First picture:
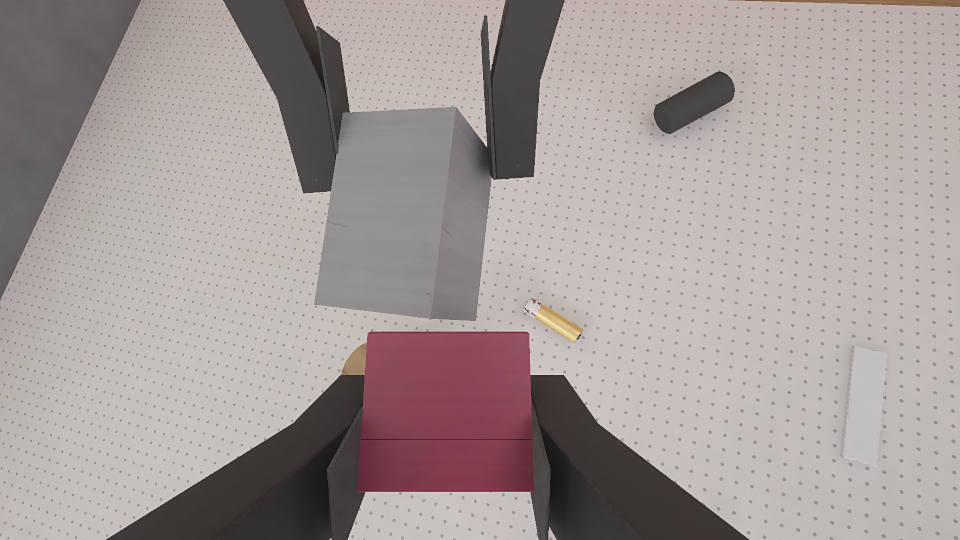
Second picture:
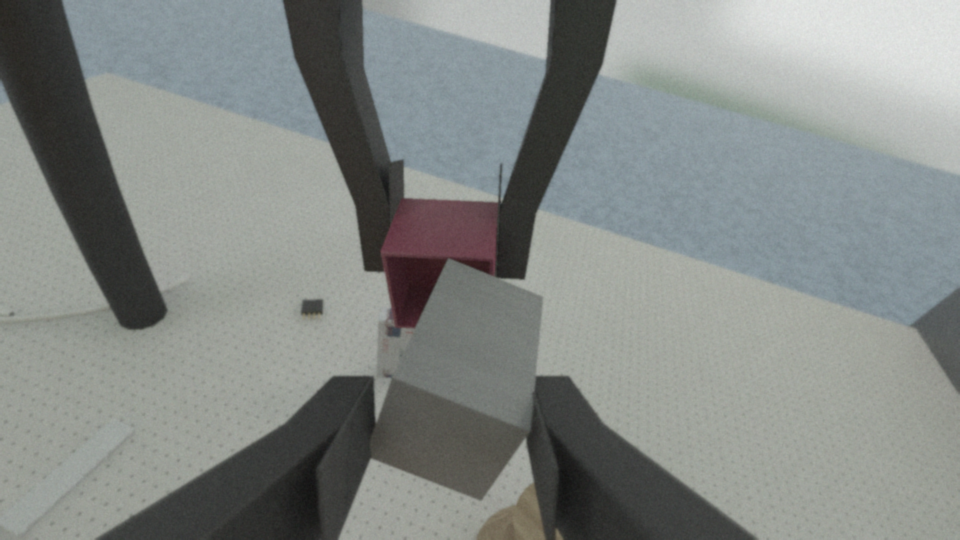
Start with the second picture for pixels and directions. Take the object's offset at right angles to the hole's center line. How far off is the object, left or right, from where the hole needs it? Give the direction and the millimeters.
12.3 mm right

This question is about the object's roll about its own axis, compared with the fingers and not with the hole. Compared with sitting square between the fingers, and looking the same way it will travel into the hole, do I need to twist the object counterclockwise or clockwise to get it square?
counterclockwise

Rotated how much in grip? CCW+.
-19°

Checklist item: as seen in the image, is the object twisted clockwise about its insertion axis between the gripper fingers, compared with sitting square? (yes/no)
Yes

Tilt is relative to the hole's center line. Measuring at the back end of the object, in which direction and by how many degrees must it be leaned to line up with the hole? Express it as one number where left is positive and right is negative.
-7°

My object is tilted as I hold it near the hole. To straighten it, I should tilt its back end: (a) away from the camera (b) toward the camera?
a

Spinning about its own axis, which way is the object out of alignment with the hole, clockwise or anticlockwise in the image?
It's out clockwise.

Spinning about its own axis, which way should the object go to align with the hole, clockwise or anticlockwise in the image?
It should go anticlockwise.

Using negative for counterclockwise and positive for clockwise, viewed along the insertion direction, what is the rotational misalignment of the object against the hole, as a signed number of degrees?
+18°
